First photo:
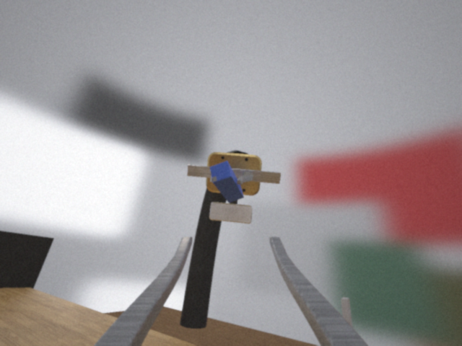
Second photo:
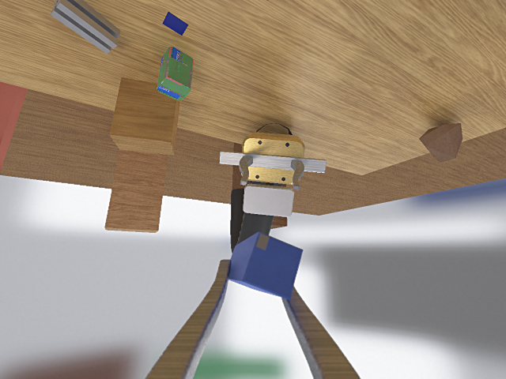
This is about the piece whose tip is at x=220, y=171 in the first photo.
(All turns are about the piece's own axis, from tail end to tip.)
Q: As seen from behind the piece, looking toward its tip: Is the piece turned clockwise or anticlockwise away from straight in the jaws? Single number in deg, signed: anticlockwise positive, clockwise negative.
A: -19.9
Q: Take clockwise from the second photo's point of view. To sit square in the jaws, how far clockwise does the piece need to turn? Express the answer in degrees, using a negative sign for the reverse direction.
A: -19.9
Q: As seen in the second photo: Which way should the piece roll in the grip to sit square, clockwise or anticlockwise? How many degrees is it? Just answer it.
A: 19.9° anticlockwise
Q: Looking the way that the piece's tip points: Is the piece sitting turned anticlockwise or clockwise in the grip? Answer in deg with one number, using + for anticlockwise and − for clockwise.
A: -19.9
